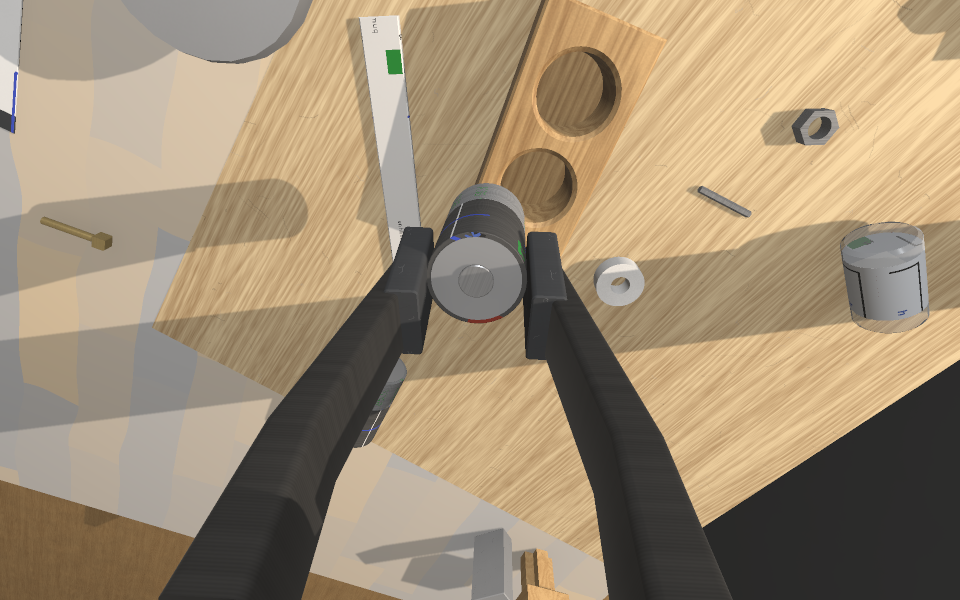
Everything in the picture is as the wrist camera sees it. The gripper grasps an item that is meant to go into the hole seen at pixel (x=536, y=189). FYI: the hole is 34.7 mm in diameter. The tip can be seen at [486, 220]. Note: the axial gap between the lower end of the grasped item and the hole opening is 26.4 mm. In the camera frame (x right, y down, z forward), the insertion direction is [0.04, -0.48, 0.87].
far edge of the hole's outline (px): [538, 224]
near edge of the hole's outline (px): [534, 152]
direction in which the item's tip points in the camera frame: [0.07, -0.46, 0.88]
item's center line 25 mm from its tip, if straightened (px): [484, 242]
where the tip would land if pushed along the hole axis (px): [488, 202]

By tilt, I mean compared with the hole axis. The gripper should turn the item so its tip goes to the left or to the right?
So the tip goes to the left.

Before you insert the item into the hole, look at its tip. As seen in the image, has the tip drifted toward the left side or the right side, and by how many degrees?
The right side, 2 degrees

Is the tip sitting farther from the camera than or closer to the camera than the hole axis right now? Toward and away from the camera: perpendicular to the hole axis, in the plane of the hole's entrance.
farther

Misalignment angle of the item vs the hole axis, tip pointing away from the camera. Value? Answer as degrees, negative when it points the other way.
1

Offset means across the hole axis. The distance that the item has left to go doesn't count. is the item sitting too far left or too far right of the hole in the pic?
too far left

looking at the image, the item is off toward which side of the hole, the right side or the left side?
the left side
